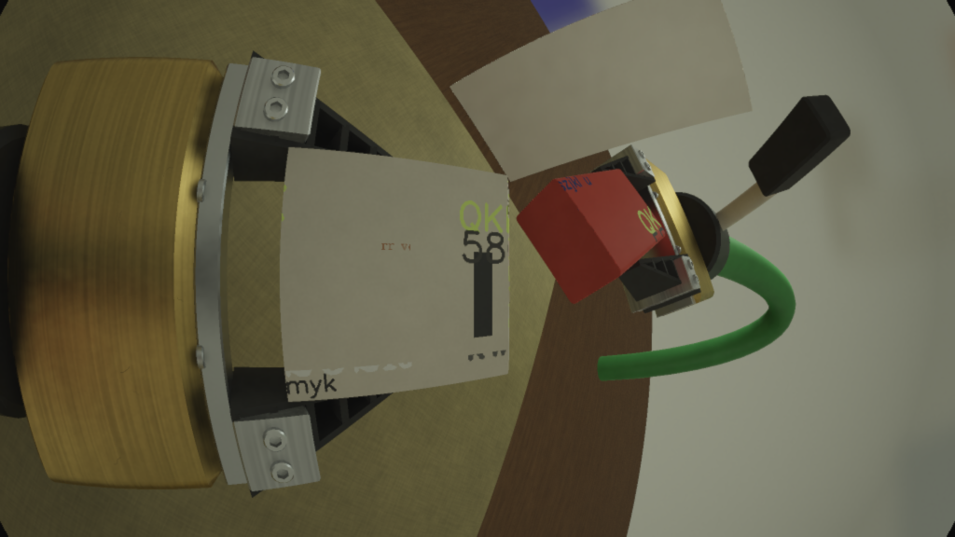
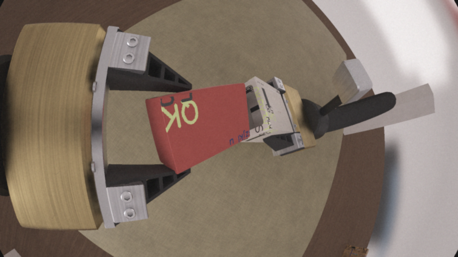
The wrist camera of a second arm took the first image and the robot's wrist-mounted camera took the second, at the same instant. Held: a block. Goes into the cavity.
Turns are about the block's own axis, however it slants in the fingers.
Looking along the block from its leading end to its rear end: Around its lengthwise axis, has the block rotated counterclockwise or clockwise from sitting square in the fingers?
counterclockwise
